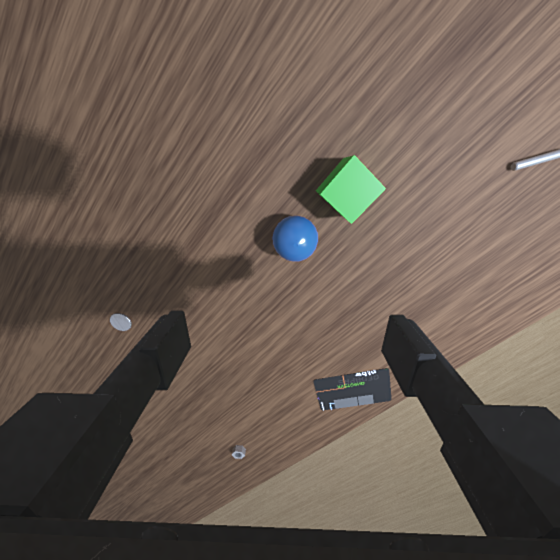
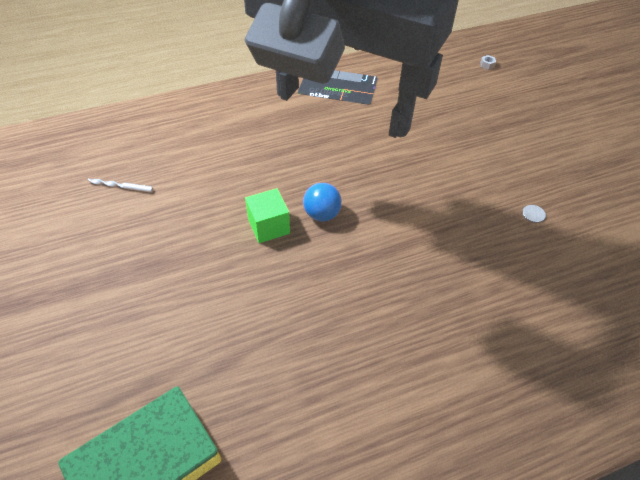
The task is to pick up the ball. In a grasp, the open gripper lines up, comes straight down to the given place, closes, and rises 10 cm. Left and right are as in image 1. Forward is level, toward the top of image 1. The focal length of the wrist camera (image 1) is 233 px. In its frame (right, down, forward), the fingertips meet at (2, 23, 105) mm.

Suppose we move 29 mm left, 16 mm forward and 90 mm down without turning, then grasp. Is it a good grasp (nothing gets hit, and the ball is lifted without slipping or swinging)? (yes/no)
no

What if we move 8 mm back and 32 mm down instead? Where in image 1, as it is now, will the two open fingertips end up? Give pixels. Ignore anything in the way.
(211, 308) and (361, 310)

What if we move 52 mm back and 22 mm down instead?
(215, 376) and (355, 379)

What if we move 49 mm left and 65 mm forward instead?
(14, 171) and (272, 171)

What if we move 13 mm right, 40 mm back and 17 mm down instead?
(232, 367) and (382, 370)
